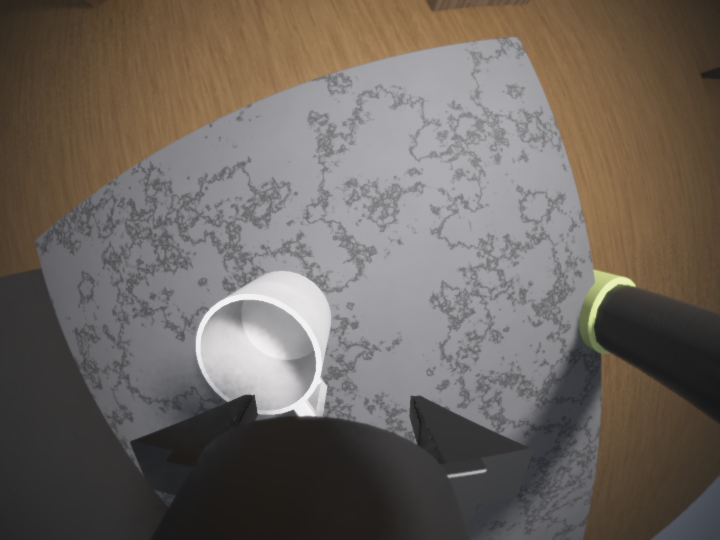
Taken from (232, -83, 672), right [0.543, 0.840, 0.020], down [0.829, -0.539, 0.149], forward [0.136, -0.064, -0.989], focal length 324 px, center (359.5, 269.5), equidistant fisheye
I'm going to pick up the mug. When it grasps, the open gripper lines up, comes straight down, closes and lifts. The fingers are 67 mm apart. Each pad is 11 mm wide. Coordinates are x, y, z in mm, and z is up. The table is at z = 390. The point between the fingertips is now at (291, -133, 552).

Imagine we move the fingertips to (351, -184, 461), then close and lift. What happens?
A finger catches its edge, and pushes it aside.

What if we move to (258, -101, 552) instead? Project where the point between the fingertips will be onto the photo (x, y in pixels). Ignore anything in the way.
(350, 306)

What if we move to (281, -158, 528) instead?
(282, 388)

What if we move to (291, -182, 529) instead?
(260, 421)

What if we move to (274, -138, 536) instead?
(304, 366)
